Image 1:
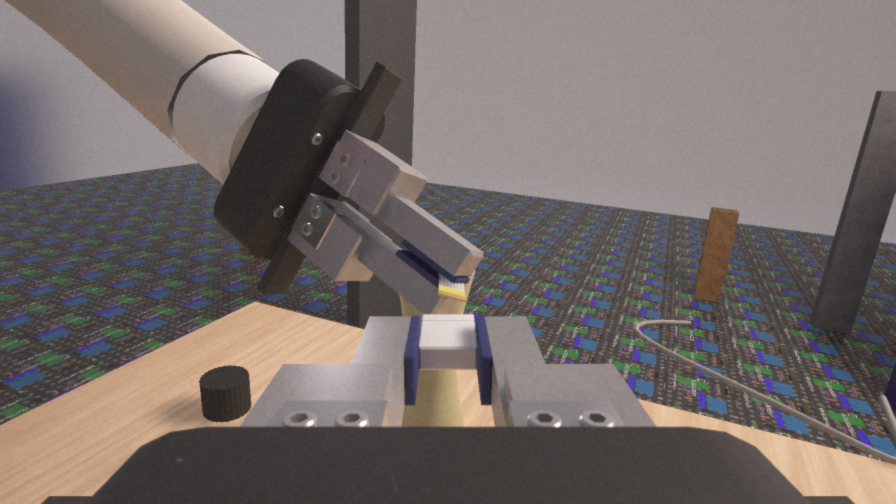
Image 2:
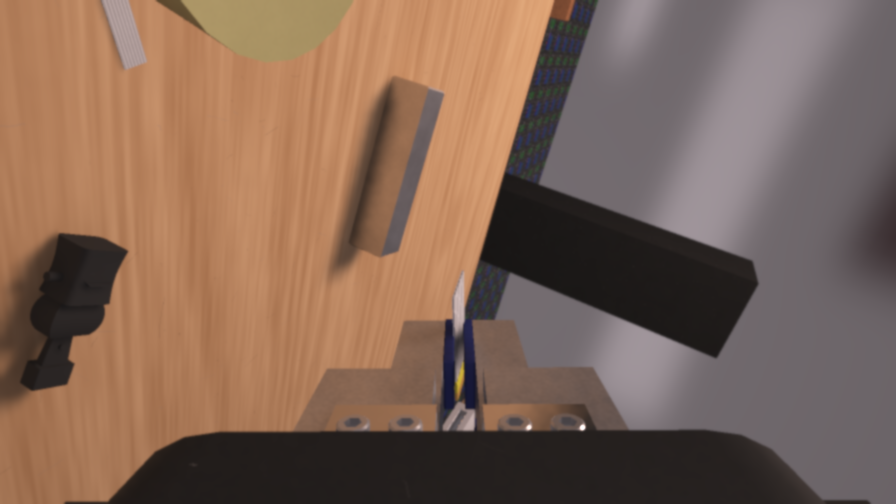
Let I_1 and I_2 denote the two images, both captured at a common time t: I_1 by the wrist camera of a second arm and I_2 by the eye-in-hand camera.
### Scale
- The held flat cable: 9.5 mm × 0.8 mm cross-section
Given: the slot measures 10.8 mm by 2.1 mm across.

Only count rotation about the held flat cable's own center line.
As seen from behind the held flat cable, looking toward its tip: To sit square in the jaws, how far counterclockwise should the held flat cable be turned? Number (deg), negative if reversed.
15.0
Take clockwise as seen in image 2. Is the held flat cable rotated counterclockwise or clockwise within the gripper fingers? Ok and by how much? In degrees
15.0 degrees clockwise
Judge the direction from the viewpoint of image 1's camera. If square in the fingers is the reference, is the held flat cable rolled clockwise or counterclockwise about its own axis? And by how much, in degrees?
15.0 degrees counterclockwise
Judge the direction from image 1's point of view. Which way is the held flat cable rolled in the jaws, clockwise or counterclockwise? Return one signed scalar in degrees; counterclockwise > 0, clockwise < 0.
15.0
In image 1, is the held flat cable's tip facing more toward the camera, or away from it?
Toward
